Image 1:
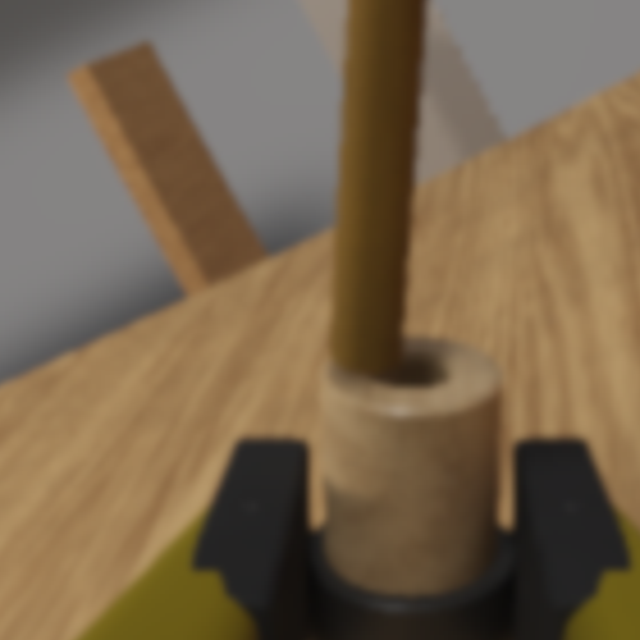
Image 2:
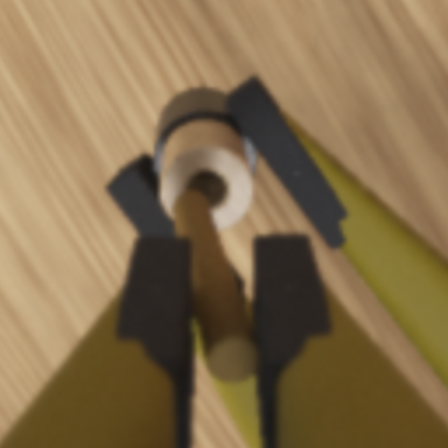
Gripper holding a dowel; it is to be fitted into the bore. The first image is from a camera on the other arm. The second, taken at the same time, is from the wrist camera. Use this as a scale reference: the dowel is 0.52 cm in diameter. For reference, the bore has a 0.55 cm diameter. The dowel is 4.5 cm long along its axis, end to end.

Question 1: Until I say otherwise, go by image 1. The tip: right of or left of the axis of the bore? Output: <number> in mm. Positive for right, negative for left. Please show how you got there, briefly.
Tip at (365, 359), bore at (411, 369)
Gap along the axis ≈ 0.9 mm
Pushed straight in, it lands at (365, 371)
Its miss has a component of 45.9 px left
Scale that way ≈ 14.29 px/mm
Offset = 45.9 / 14.29 = 3.2 mm
Answer: -3.2
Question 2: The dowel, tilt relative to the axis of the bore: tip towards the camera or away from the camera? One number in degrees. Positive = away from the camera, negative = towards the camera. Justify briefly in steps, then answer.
If it were straight, the dowel would be seen about 66° from end-on
It's seen about 63° from end-on
Its back end leans 66 - 63 = 3° towards the camera, so its tip points away from the camera
Answer: 3
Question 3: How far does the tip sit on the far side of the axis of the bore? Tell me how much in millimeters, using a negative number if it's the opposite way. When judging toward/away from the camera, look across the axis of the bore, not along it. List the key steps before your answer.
Image 1: tip at (365, 359), bore at (411, 369)
Image 2: tip at (190, 207), bore at (207, 190)
Let g be the gap along the axis, d the offset away from image 1's camera, and s the offset to the right in image 1
s ≈ -3.2 mm
In image 1 it looks 0.7 mm out along the axis: 0.91 g + 0.42 d + 0.01 s = 0.7
In image 2 it looks 2.2 mm out along the axis: 0.31 g - 0.8 d - 0.51 s = 2.2
Solving: g = 1.0 mm, d = -0.3 mm
Answer: -0.3
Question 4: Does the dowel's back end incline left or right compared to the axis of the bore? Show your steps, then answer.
Tip at (365, 359)
20 mm back along its center line: (382, 82)
If it were straight, that would be at (363, 79)
The difference has a component of 19.5 px right
At about 15.34 px/mm, that's 19.5 / 15.34 = 1.3 mm
Its back end leans asin(1.3 / 20) = 4° that way, so its tip points left
Answer: Right
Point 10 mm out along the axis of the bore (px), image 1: (412, 236)
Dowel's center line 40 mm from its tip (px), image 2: (226, 336)
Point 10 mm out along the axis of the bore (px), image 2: (209, 214)
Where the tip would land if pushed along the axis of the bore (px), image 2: (190, 205)
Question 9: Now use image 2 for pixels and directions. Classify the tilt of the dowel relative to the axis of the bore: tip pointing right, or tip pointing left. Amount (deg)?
Left, 4°
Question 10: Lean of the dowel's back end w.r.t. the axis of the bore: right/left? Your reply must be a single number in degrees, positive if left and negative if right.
-4
